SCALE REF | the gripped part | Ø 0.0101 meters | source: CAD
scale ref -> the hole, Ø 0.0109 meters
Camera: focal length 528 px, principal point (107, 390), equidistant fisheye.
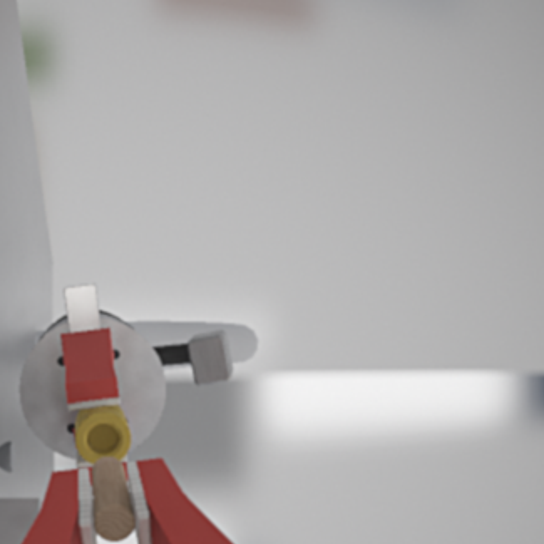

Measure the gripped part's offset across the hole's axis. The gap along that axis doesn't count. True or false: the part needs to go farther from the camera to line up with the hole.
False
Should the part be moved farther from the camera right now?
No
